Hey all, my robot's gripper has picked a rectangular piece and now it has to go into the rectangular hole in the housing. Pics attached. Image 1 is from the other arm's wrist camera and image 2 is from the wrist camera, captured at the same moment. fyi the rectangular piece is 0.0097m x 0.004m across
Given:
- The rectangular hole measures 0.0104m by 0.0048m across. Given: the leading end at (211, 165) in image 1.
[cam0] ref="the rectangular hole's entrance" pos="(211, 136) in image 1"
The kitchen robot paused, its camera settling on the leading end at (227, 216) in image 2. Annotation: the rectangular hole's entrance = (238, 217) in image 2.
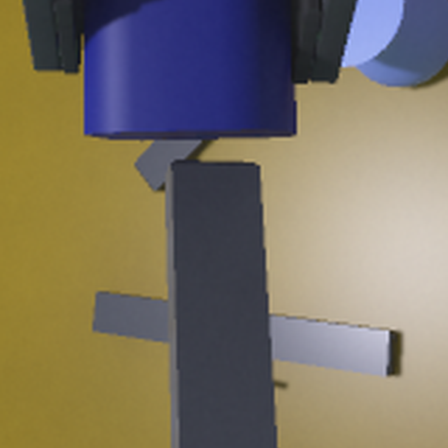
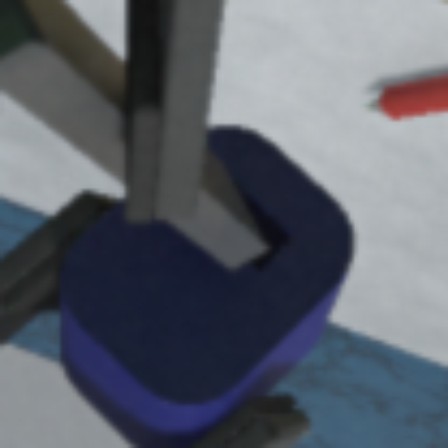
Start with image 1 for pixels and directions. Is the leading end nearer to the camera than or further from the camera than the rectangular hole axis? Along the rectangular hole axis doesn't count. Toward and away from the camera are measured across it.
nearer

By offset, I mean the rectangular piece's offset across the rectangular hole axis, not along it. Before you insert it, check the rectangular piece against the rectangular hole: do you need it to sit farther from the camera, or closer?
Farther

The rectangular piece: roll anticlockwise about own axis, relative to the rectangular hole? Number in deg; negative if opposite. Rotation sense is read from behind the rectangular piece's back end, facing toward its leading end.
-19

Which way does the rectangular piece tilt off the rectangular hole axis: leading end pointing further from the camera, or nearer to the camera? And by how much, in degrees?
further, 19°

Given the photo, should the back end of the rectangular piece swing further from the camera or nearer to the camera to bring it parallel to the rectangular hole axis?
further

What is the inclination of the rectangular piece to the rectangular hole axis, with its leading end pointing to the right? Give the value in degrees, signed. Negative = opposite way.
-1

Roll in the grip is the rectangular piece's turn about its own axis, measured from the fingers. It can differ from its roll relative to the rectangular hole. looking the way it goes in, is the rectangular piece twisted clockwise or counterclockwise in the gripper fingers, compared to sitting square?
counterclockwise

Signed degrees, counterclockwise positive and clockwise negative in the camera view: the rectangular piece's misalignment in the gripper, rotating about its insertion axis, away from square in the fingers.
28°
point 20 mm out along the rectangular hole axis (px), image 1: (215, 324)
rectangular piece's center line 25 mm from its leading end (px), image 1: (222, 405)
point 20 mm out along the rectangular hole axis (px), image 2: (258, 138)
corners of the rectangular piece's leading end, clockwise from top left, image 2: (195, 185), (220, 172), (260, 247), (235, 261)
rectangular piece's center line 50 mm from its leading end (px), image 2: (102, 103)
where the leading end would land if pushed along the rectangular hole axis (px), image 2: (225, 227)
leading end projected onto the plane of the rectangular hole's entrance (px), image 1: (211, 136)

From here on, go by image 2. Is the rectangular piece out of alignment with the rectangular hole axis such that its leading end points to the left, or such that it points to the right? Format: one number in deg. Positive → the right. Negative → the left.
+12
